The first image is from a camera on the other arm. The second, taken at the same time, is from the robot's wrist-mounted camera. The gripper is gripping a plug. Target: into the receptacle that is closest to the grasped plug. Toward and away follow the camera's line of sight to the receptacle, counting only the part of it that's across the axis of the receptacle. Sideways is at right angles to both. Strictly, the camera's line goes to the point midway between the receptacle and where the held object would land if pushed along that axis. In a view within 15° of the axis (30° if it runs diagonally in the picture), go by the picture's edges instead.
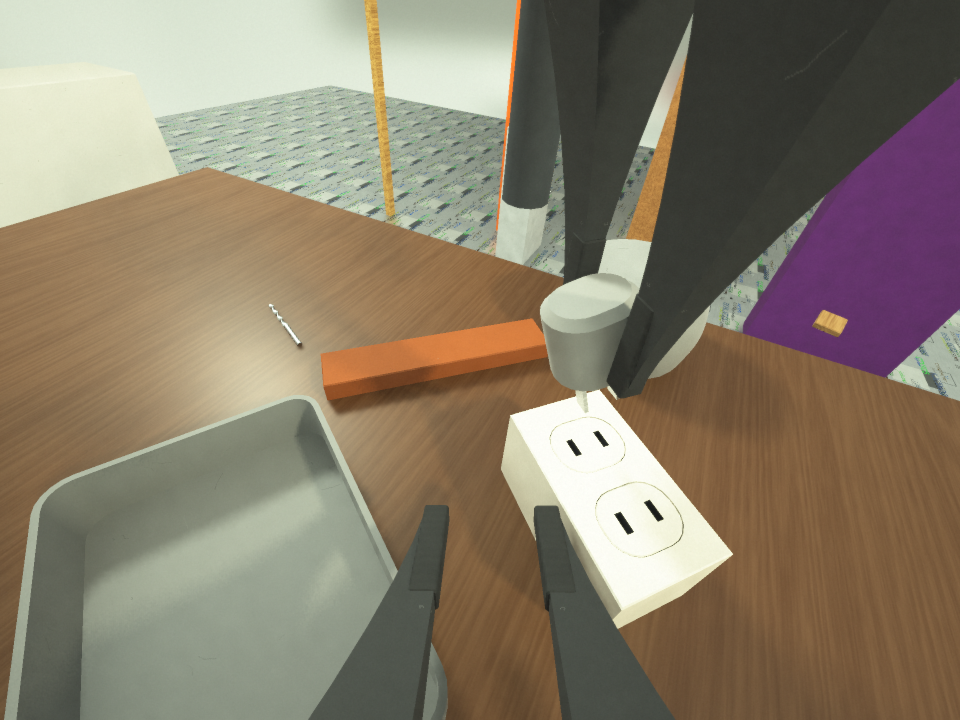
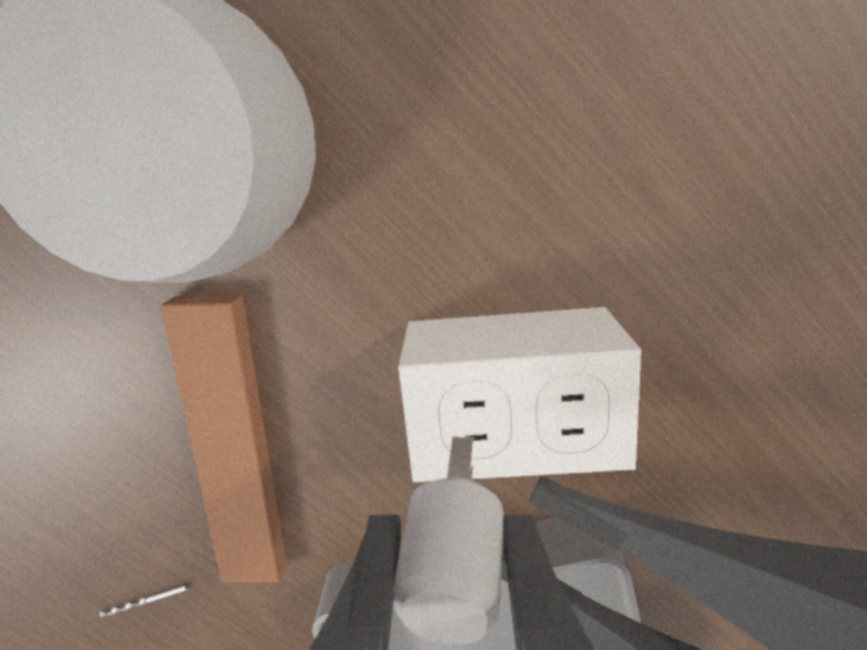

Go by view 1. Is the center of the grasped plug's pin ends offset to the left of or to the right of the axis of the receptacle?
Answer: Left

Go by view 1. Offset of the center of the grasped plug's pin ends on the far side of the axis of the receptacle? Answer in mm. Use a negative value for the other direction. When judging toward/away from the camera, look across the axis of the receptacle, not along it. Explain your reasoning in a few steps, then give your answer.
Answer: View 1: leading end at (598, 400), receptacle at (587, 443)
View 2: leading end at (463, 451), receptacle at (475, 421)
Let g be the gap along the axis, d the offset away from view 1's camera, and s the offset to the right in view 1
s ≈ -2.2 mm
In view 1 it looks 15.8 mm out along the axis: 0.63 g + 0.78 d + 0.01 s = 15.8
In view 2 it looks 8.6 mm out along the axis: 0.51 g - 0.66 d - 0.55 s = 8.6
Solving: g = 19.9 mm, d = 4.2 mm
=> +4.2

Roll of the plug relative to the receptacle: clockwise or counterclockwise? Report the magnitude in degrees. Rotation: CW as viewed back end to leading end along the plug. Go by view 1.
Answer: Clockwise, 4°
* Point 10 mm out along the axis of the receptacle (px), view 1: (594, 427)
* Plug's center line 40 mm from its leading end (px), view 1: (590, 316)
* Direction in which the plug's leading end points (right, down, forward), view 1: [0.25, 0.71, 0.66]
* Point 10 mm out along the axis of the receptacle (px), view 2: (476, 437)
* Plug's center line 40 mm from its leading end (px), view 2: (448, 585)
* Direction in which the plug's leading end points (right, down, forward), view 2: [0.13, -0.60, 0.79]
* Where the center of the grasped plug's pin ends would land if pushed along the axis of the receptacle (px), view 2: (461, 417)
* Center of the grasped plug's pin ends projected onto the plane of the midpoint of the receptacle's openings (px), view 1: (585, 433)
